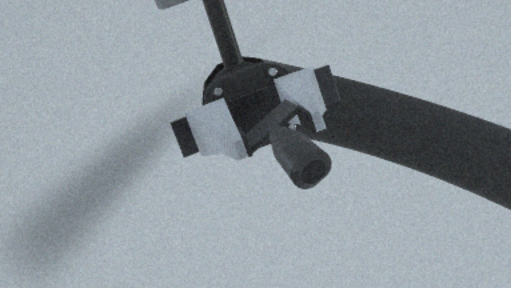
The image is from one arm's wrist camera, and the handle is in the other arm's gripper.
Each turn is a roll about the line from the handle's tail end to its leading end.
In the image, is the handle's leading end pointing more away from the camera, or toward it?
toward
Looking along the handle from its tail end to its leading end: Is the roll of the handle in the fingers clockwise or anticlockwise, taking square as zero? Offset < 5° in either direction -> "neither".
clockwise
